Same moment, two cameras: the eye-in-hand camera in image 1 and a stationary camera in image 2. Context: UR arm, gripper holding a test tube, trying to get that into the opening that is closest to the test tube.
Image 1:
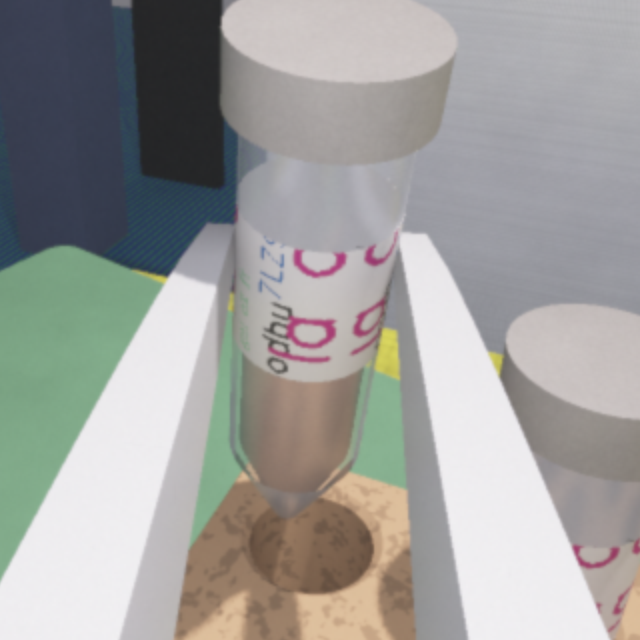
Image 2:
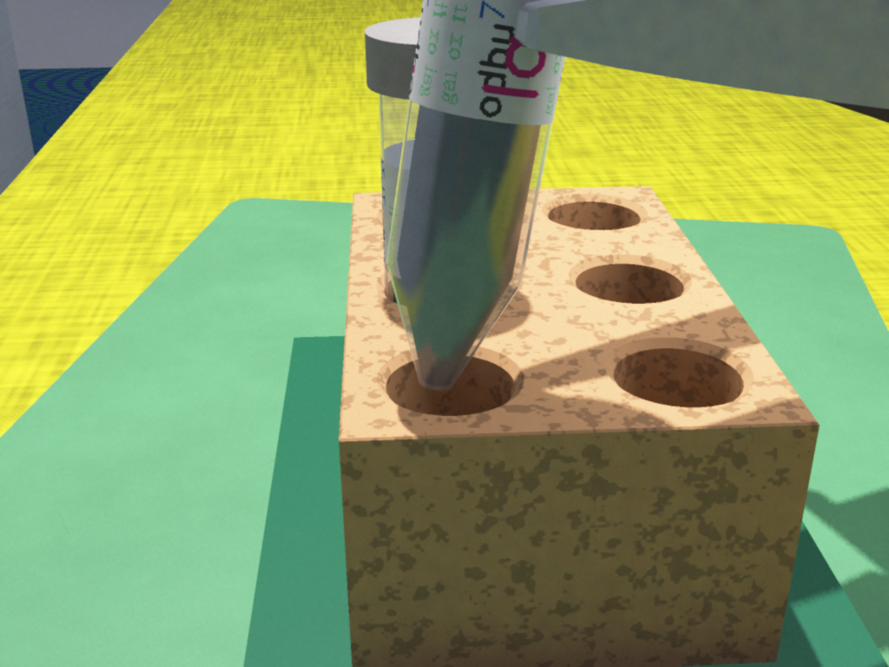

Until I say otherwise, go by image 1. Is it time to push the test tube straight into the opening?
Not yet. Tilt the test tube's back end 3° left and 11° to the far side, pivoting on its lower end. Move the test tube 6 mm right and 6 mm to the near side. Then guide it straight in.
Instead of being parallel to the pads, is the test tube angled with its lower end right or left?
left
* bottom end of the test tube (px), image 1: (287, 505)
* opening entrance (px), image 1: (311, 536)
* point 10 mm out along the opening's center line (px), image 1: (313, 504)
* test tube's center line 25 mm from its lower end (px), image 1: (294, 439)
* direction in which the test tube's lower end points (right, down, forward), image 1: [-0.06, 0.78, 0.63]
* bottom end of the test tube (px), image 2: (435, 383)
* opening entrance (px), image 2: (450, 377)
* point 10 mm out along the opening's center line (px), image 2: (450, 338)
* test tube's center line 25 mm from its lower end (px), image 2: (453, 275)
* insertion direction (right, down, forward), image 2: [0.00, 0.89, 0.45]
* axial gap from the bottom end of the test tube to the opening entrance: 3 mm
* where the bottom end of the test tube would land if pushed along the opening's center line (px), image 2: (435, 395)
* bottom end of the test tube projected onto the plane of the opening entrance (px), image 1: (286, 514)
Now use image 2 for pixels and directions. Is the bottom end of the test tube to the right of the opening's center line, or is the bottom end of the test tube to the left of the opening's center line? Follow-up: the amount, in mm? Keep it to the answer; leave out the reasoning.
3 mm left
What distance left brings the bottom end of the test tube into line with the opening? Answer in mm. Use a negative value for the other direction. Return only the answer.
-3
